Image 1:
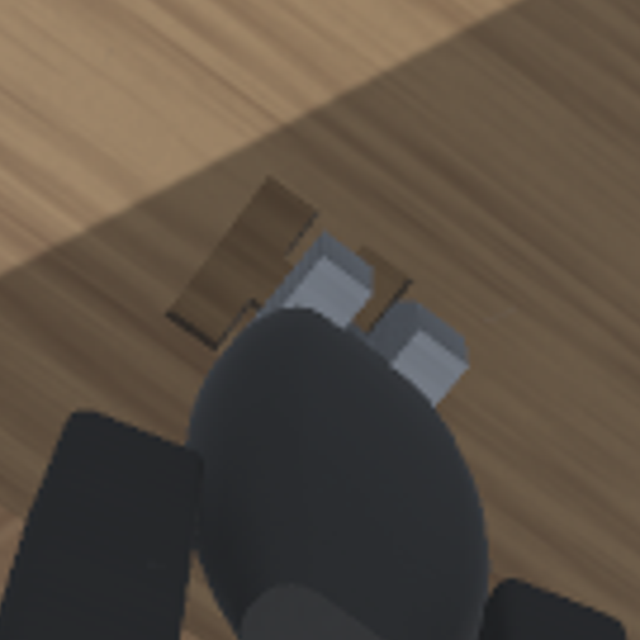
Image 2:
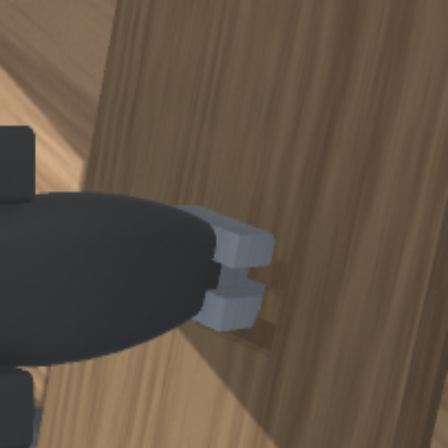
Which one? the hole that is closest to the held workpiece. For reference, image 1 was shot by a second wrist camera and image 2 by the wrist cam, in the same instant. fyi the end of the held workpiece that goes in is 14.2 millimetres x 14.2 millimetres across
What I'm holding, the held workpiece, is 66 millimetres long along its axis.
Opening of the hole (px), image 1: (288, 298)
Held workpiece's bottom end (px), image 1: (339, 338)
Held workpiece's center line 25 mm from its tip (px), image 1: (338, 438)
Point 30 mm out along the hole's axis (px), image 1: (280, 416)
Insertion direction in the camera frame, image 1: [0.00, -0.38, 0.92]
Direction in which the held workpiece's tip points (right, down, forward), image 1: [0.00, -0.38, 0.92]
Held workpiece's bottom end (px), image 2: (240, 263)
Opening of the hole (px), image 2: (240, 295)
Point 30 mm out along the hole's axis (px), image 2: (104, 310)
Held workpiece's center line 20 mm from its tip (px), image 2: (152, 270)
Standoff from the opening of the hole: 1 mm
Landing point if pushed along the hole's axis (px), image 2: (246, 263)
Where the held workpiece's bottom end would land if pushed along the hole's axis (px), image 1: (339, 333)

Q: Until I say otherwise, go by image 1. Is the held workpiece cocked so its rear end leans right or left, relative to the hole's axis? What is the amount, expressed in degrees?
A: 0.0°

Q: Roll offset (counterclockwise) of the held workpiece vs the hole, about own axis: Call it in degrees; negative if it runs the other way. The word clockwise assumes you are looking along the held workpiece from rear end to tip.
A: -1.4

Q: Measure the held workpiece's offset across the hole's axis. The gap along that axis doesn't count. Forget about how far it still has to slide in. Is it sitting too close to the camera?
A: No

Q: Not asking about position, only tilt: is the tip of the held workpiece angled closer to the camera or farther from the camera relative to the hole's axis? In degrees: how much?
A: 0.0°

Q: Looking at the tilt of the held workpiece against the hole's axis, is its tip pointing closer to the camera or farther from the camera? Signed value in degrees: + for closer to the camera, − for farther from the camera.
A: 0.0

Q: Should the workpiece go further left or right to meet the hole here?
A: left

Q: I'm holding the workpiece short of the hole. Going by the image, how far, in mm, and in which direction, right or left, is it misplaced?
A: 4 mm, right

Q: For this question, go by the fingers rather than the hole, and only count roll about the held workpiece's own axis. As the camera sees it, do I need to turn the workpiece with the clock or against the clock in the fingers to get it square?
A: against

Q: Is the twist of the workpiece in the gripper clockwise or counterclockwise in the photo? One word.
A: clockwise
